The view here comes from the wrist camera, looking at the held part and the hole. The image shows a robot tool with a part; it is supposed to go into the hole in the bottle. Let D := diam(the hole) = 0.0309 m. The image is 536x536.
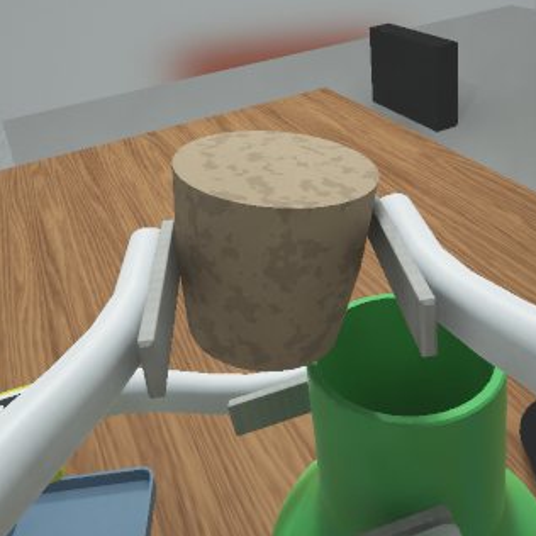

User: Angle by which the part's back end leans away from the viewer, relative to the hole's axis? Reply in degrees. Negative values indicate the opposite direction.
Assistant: 1

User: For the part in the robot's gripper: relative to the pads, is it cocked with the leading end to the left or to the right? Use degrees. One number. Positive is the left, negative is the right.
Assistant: 11

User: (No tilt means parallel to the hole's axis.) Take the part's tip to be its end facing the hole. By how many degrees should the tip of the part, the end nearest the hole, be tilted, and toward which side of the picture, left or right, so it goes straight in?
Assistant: 10° to the right

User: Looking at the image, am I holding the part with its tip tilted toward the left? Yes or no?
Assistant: Yes

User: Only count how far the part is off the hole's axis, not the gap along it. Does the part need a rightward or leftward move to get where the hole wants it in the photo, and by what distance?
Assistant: Rightward, 23.3 mm

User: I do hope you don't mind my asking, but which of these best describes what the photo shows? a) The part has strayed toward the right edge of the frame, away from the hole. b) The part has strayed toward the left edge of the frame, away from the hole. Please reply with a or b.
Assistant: b

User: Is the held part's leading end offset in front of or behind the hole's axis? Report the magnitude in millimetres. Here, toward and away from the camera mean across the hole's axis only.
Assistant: 2.5 mm in front
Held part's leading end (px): (264, 320)
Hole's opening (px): (402, 348)
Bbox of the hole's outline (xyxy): [316, 297, 494, 416]
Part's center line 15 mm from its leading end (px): (270, 241)
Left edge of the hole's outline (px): (315, 355)
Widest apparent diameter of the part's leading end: 151 px
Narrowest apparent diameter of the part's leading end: 91 px
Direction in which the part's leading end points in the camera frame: [-0.08, 0.95, 0.31]
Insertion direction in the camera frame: [0.11, 0.94, 0.33]
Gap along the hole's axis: 10.0 mm
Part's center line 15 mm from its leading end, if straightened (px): (253, 242)
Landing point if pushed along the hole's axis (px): (270, 368)
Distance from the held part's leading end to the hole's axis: 23.4 mm
